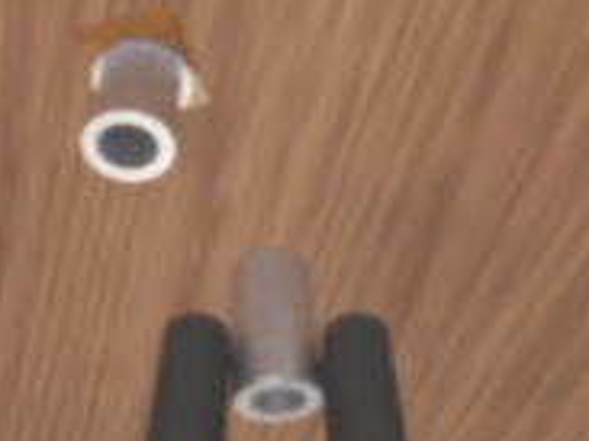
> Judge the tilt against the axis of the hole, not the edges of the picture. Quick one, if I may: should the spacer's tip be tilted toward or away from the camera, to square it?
Away
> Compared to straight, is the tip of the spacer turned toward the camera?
Yes
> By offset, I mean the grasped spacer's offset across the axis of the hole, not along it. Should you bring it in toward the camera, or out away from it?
Out away from it
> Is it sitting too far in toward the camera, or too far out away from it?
Too far in toward the camera
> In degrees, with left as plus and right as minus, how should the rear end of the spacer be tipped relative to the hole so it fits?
+4°
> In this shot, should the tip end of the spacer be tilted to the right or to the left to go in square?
It should be tilted to the right.
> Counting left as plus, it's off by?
-30.2 mm
